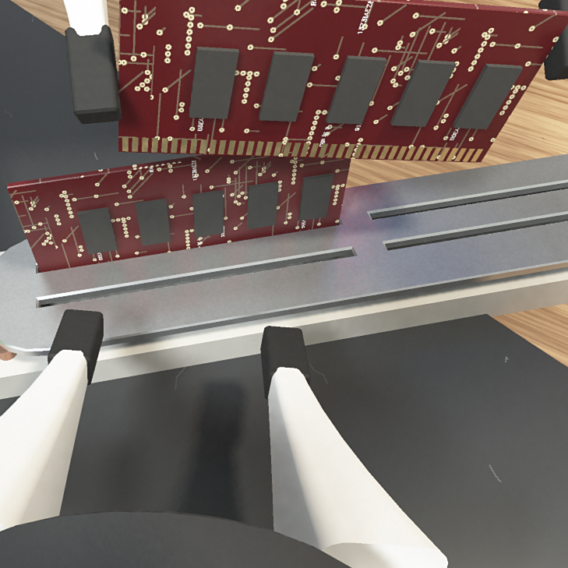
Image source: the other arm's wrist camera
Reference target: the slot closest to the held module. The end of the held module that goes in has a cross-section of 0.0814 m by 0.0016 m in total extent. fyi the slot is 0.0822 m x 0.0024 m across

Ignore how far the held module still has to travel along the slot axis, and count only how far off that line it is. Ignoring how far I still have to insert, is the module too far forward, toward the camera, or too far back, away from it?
It's too far back.

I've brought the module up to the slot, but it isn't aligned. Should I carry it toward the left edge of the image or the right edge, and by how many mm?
The left edge, 24.6 mm

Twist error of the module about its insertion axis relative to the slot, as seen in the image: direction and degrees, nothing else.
clockwise 4°

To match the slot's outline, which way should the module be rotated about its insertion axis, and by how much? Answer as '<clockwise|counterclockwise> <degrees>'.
counterclockwise 4

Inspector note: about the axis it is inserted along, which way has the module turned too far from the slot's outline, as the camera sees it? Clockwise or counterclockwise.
clockwise

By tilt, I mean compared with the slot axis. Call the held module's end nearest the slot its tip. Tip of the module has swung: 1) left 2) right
1
